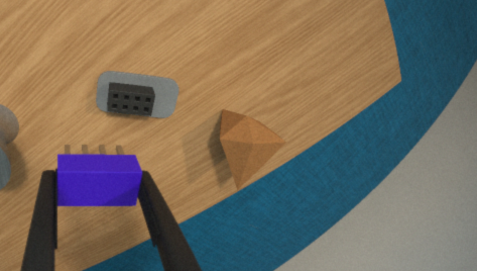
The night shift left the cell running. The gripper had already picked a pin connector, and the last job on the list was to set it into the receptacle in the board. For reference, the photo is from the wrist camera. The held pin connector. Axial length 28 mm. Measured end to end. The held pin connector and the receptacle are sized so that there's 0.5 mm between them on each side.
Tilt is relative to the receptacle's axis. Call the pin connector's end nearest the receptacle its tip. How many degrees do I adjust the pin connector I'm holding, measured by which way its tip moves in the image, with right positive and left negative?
8°
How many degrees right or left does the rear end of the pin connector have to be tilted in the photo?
8° left.
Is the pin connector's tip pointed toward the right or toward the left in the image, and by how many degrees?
Toward the left, 8°
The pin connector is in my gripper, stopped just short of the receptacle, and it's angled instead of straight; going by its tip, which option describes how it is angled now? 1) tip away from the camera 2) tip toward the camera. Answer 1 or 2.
1
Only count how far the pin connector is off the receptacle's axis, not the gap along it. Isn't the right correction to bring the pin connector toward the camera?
No
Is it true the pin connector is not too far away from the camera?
Yes
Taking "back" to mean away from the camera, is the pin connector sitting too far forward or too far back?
too far forward
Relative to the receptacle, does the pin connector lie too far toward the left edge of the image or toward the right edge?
It lies too far toward the left edge.
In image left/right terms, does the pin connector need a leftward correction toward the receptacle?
No
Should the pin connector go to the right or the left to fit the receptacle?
It should go to the right.
